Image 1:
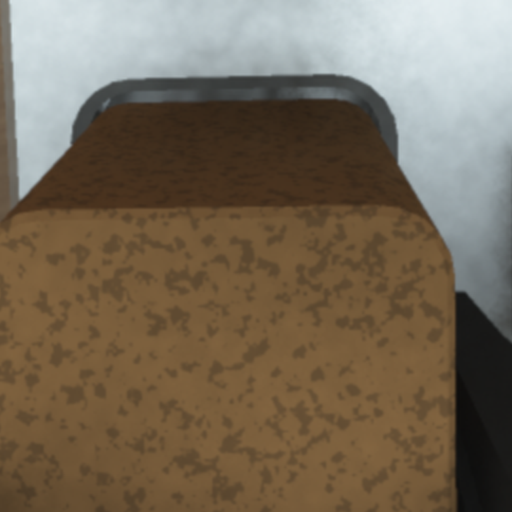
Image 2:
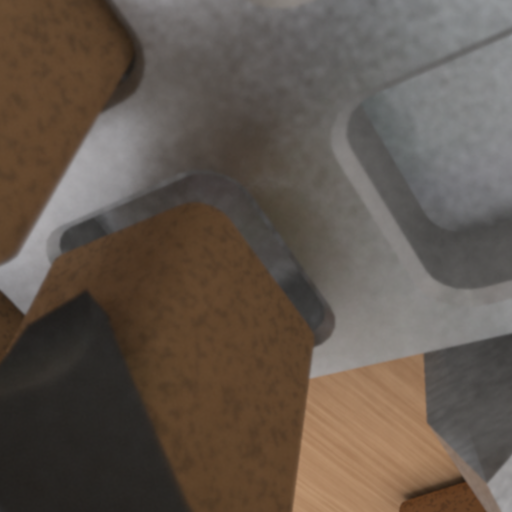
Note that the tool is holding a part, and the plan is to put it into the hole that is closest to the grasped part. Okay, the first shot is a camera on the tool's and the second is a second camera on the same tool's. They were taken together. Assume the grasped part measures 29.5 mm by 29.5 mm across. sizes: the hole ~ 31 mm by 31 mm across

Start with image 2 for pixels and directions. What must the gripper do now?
It's lined up and straight, so push it straight in.
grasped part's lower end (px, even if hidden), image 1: x=233, y=241
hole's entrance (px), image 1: x=235, y=237
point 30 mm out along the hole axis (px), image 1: x=225, y=338
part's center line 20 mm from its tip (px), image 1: x=227, y=307
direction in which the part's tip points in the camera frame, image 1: [0.07, -0.13, 0.99]
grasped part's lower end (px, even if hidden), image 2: x=180, y=303
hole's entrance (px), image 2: x=186, y=288
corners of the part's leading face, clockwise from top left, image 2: x=45, y=262, x=209, y=194, x=321, y=345, x=158, y=387
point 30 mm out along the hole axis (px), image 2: x=127, y=468
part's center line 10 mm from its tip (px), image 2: x=163, y=356
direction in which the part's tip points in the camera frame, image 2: [0.26, -0.64, 0.72]
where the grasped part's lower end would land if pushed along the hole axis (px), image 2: x=185, y=289
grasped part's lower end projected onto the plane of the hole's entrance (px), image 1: x=234, y=234
